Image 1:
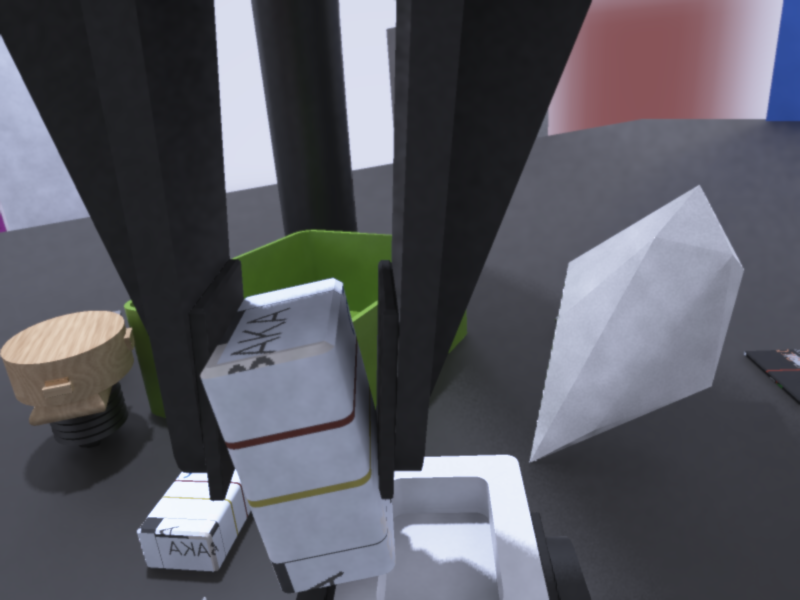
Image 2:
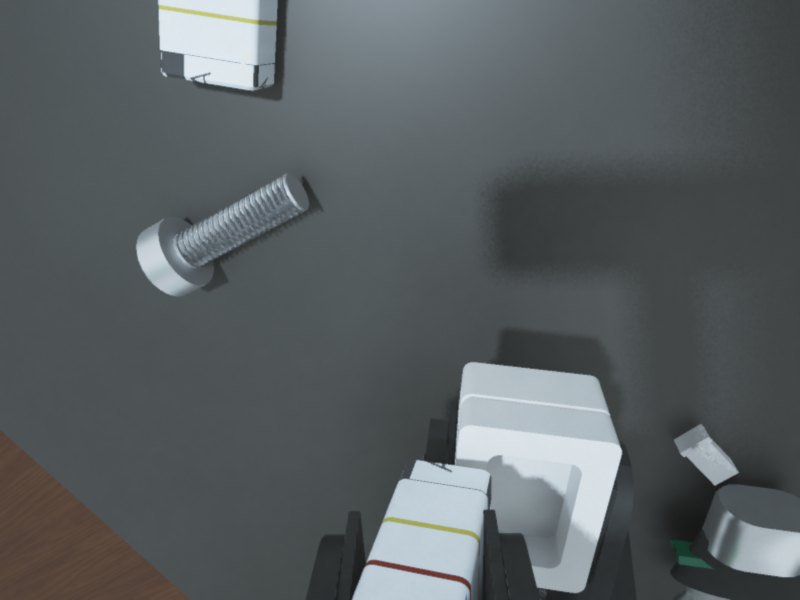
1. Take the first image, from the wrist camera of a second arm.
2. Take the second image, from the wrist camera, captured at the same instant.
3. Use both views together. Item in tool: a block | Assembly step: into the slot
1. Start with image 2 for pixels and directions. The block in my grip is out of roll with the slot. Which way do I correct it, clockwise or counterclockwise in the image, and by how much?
Clockwise, by 6°.
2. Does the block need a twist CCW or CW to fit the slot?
It needs a 6° twist CW.
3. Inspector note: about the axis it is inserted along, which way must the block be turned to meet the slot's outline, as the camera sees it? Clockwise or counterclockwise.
clockwise
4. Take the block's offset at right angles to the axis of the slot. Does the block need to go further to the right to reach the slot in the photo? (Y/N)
Y
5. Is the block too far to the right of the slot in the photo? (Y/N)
N
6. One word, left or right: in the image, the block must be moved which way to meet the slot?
right
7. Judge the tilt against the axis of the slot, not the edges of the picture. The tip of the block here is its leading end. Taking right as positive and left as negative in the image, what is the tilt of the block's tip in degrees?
8°
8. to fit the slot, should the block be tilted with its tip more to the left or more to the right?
left
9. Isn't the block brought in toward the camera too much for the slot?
Yes
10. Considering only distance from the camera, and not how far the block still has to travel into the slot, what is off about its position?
It is too close to the camera
